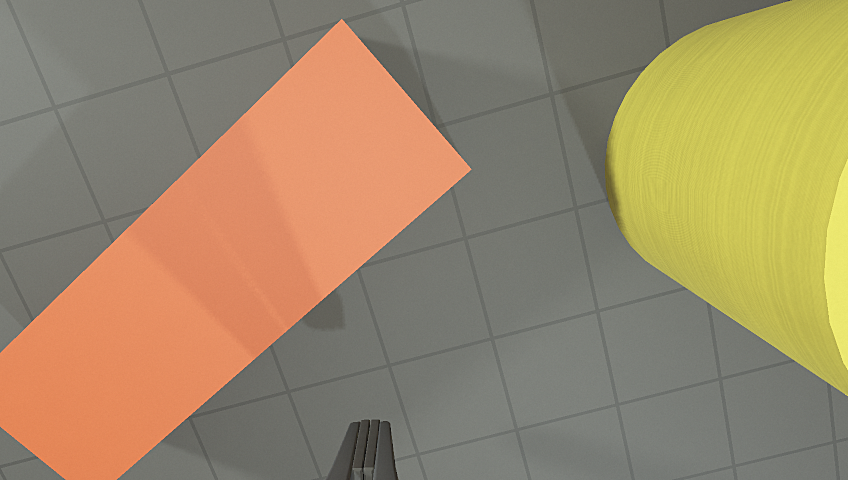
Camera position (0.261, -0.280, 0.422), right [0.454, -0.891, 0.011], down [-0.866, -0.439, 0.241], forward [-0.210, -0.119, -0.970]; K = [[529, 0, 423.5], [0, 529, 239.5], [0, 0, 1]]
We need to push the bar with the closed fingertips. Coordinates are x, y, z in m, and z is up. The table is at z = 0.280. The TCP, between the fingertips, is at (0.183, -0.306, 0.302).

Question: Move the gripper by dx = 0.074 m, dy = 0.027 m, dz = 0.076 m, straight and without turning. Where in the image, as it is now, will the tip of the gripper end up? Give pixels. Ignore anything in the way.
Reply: (388, 141)

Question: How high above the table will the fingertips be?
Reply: 0.098 m

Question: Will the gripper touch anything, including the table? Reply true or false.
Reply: false
